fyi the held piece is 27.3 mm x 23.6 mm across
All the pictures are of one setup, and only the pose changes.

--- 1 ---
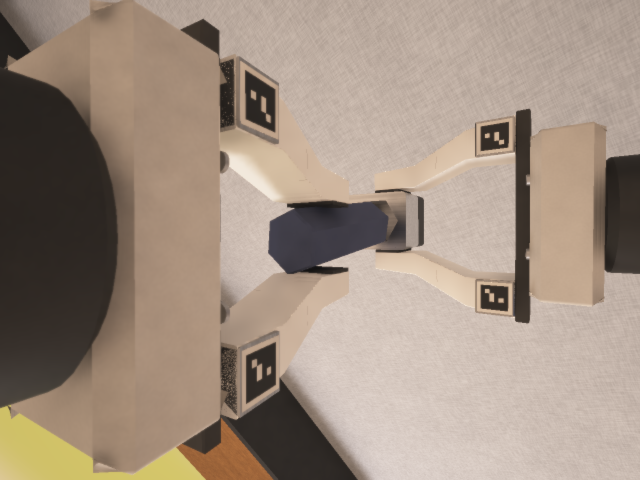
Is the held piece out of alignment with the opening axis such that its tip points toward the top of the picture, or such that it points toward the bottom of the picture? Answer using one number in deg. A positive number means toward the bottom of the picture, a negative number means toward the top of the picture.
-6
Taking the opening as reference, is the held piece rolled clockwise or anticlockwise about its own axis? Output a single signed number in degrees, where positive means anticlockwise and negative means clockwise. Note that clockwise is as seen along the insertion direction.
19
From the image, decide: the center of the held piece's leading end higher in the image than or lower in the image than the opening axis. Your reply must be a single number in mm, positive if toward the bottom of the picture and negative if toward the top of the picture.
2.3
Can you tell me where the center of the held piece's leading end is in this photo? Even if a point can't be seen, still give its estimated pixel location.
[368, 225]

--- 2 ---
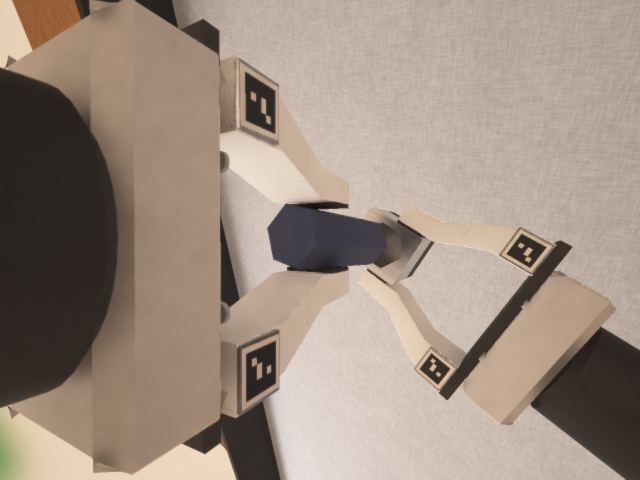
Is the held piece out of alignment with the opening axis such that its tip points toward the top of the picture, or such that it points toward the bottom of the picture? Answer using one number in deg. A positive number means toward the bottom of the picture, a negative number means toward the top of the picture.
2
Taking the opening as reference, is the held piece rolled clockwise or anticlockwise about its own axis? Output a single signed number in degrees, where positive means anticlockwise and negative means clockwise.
18
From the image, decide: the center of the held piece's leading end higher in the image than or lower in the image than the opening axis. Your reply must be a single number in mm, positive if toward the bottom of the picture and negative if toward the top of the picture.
-2.9
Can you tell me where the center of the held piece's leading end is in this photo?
[366, 241]

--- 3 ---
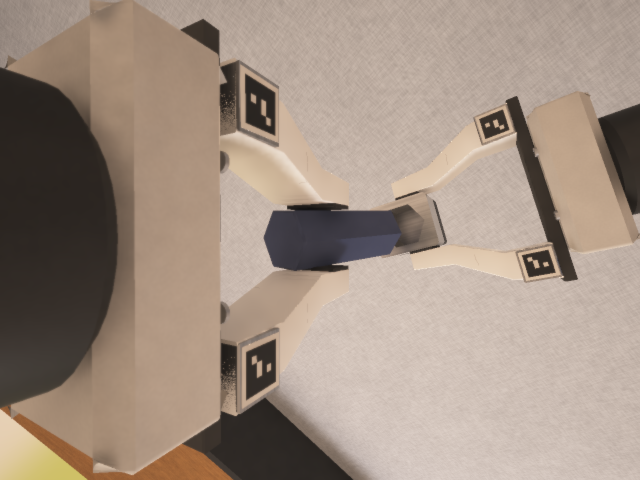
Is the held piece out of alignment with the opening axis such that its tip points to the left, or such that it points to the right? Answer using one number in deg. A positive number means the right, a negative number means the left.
17
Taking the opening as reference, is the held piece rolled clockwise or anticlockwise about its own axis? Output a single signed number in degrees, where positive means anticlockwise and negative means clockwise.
-19
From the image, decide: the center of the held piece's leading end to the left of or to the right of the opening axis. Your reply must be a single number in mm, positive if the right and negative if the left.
-5.0
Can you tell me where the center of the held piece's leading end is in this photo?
[380, 231]
